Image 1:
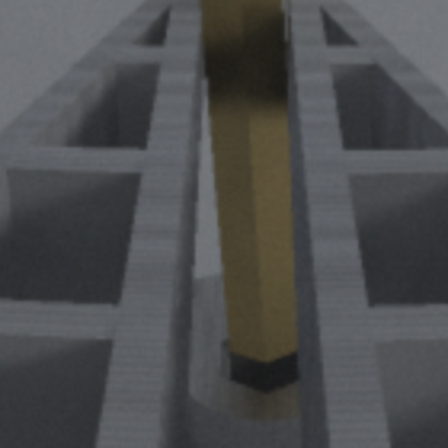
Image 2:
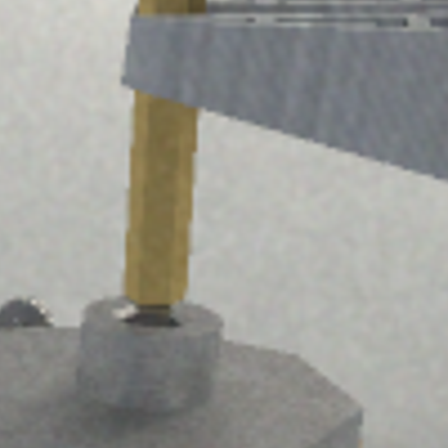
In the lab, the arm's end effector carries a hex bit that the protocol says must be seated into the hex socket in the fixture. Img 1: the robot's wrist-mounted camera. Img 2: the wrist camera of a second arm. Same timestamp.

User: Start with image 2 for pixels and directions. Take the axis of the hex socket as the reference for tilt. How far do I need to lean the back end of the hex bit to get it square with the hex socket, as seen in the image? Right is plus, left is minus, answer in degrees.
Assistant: 3°
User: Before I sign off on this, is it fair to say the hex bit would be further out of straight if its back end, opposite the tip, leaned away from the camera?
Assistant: No
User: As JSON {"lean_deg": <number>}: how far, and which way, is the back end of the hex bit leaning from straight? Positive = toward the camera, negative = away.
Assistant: {"lean_deg": 2}
